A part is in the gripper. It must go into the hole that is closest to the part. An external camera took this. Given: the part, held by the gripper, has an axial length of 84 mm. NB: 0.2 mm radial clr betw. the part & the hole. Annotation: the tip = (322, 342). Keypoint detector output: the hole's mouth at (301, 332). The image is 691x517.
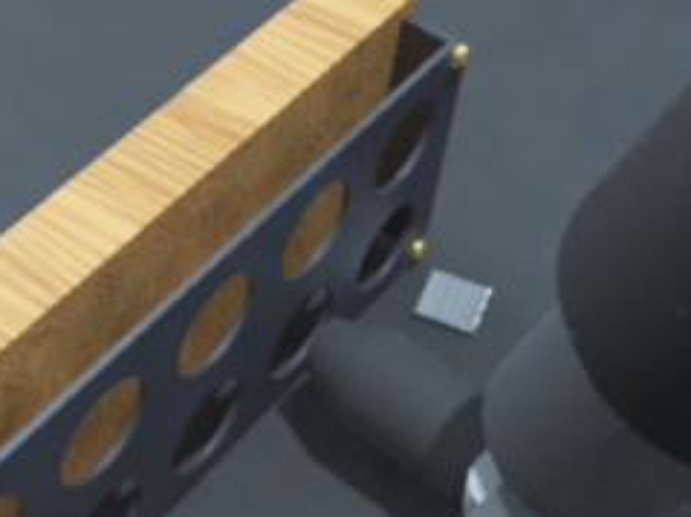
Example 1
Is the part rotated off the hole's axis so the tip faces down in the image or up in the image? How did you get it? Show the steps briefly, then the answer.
Tip at (322, 342)
50 mm back along its center line: (476, 447)
If it were straight, that would be at (480, 443)
The difference has a component of 6.0 px down in the image
At about 3.91 px/mm, that's 6.0 / 3.91 = 1.5 mm
Its back end leans asin(1.5 / 50) = 2° that way, so its tip points up in the image
Answer: Up
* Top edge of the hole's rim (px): (329, 287)
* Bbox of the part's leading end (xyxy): [303, 317, 340, 367]
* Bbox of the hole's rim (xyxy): [269, 286, 332, 377]
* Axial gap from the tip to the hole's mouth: 6.7 mm
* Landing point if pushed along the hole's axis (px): (301, 330)
